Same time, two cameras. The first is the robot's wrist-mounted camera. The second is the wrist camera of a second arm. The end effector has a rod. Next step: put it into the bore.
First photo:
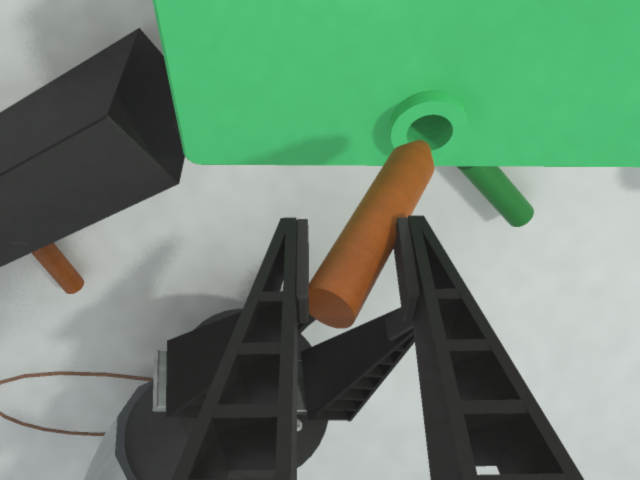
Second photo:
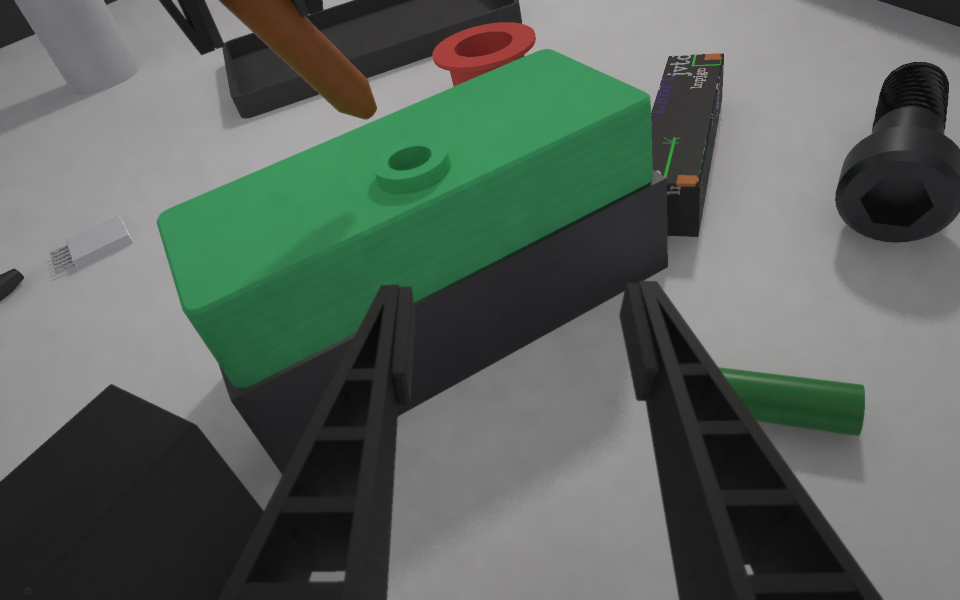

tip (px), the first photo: x=421, y=148
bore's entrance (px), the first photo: x=429, y=133
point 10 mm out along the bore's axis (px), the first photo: x=435, y=160
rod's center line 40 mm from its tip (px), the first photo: x=348, y=273
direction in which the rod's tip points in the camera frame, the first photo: [0.44, -0.65, 0.62]
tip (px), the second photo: x=370, y=112
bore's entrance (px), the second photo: x=409, y=158
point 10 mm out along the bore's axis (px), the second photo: x=398, y=121
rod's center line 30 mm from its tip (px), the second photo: x=272, y=17
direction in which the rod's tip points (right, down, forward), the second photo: [0.57, 0.47, 0.68]
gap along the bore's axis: 12.2 mm
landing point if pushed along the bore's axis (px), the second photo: x=384, y=156
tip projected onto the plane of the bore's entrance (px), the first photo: x=414, y=114
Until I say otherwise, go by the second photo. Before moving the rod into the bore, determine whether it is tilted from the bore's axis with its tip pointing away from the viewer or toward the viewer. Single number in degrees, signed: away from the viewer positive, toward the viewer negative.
6
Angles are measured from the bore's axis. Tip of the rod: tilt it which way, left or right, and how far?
26° to the left
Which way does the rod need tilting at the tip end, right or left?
Left
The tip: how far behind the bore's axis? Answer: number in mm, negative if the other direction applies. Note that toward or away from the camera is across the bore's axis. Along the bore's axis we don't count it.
4.3
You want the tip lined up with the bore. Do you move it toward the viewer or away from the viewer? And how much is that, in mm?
toward, 4.3 mm
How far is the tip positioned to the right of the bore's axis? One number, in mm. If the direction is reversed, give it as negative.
-5.7
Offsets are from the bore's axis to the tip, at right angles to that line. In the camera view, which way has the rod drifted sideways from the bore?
To the left
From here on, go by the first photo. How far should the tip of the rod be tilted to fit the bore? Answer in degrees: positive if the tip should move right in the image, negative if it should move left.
-25°
